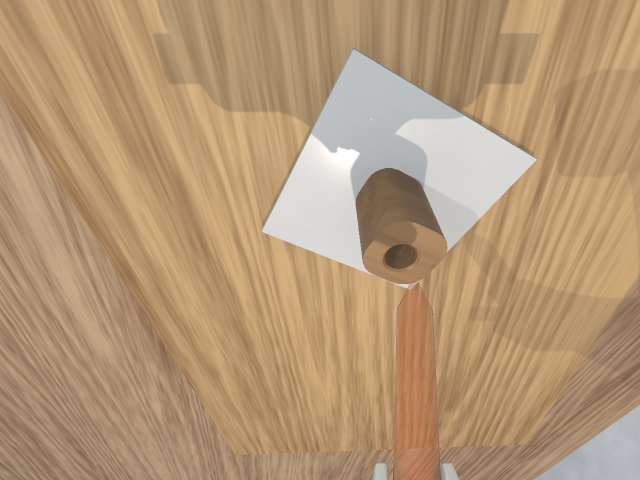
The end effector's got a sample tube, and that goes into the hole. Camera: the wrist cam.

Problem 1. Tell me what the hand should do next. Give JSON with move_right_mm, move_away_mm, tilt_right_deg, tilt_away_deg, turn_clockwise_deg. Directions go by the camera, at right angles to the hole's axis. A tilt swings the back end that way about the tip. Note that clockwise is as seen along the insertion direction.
{"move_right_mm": -2.5, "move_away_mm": 3.3, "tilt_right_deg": 12, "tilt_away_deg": -11, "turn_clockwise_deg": 0}

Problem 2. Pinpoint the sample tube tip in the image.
(414, 283)

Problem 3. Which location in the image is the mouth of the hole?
(401, 258)

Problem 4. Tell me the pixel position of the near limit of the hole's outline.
(397, 246)

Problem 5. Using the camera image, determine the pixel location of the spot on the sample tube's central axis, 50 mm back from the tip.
(416, 431)

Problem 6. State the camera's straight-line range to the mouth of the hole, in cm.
15.0 cm

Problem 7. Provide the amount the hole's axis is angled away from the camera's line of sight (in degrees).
43 degrees

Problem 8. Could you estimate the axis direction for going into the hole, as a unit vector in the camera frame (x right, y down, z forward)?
[0.00, -0.62, 0.78]

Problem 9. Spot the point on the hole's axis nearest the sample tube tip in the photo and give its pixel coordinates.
(409, 290)

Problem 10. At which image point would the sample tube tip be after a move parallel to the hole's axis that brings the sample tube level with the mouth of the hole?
(405, 251)

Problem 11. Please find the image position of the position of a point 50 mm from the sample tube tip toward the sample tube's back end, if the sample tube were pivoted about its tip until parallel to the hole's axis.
(452, 419)
